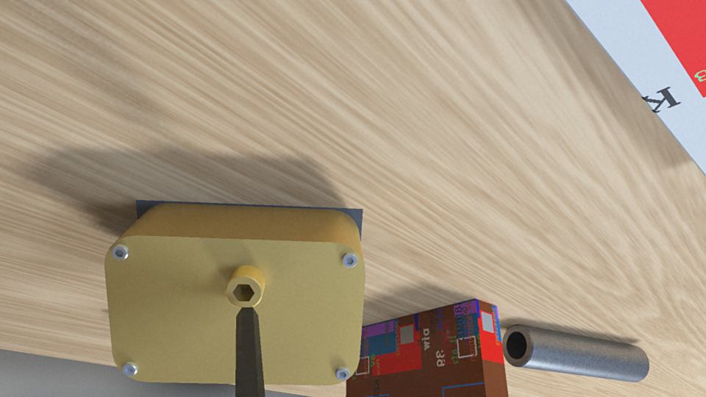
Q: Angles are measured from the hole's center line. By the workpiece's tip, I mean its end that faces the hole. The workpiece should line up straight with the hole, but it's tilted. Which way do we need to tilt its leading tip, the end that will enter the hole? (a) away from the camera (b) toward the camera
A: b
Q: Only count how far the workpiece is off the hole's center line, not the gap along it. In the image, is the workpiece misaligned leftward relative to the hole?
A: No
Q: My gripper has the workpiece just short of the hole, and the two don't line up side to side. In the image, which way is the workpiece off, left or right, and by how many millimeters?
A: Right, 2.9 mm
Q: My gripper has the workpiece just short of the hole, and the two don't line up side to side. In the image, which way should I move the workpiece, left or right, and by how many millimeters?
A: Left, 2.9 mm
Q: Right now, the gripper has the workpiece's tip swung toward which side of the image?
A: Left
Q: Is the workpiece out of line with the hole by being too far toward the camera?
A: No
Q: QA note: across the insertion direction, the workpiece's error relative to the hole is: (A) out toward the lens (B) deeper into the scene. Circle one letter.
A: B
